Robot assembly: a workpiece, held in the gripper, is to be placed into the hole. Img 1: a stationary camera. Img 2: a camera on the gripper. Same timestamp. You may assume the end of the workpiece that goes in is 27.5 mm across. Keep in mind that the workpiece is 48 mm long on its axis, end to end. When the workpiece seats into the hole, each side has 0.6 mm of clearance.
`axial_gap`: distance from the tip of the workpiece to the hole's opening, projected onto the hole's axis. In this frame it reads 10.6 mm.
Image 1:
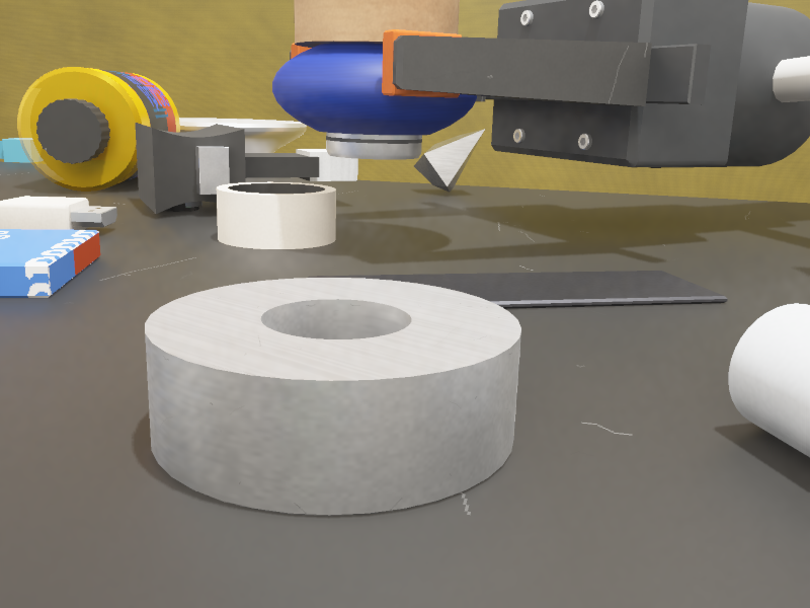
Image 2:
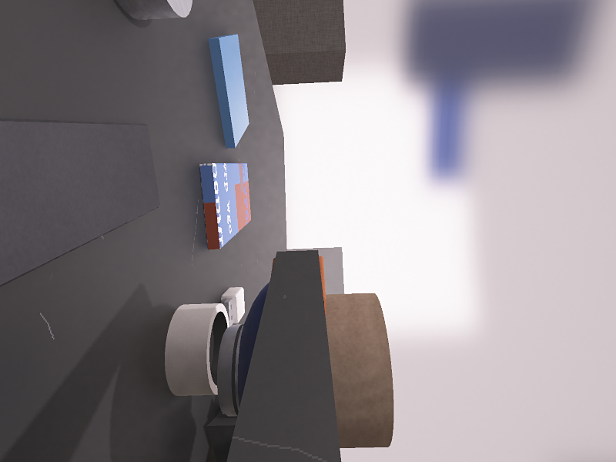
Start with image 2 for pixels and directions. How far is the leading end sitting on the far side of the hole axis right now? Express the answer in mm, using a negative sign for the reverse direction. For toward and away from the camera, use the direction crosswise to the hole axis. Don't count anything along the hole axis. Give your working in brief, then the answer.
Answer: Image 2: leading end at (228, 368), hole at (219, 347)
Image 1: leading end at (373, 156), hole at (276, 188)
Let g be the gap along the axis, d the offset away from image 2's camera, and s the offset downward in image 2
s ≈ 7.4 mm
In image 2 it looks 2.9 mm out along the axis: 0.97 g + 0.26 d - 0.01 s = 2.9
In image 1 it looks 27.8 mm across the axis (right is positive): -0.85 d + 0.52 s = 27.8
Solving: g = 10.6 mm, d = -28.2 mm
So: -28.2

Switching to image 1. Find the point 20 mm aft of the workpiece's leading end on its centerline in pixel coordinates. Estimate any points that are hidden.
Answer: (375, 84)

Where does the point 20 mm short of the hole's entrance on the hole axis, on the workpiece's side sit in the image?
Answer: (276, 119)

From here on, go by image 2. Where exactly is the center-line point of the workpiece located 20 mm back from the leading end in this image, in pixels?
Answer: (289, 367)

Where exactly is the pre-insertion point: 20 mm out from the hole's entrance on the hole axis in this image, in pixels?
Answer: (269, 345)

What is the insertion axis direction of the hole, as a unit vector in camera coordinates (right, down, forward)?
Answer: [-1.00, 0.04, 0.03]

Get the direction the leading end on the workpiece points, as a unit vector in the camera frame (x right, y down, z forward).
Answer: [-1.00, 0.04, 0.03]

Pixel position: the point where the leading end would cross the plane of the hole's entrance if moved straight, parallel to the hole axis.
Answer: (195, 369)

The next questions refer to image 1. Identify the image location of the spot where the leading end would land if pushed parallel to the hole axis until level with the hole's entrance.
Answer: (373, 192)
